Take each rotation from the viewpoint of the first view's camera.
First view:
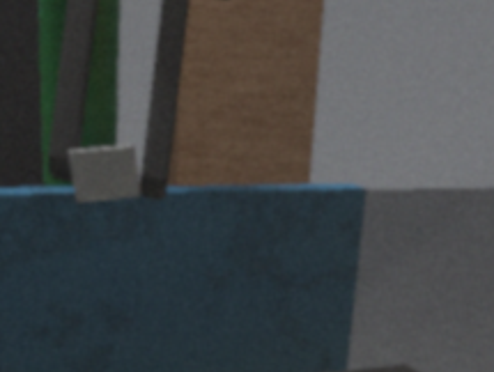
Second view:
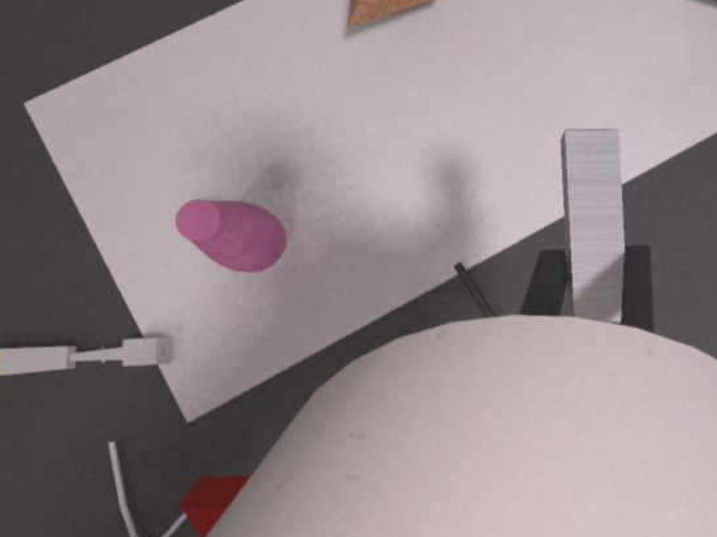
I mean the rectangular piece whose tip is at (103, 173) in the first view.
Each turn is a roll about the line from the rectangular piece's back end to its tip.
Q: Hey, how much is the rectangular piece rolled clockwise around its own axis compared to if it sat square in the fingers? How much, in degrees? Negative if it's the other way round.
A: -16

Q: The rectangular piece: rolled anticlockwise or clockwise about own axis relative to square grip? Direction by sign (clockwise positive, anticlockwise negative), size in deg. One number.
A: -16
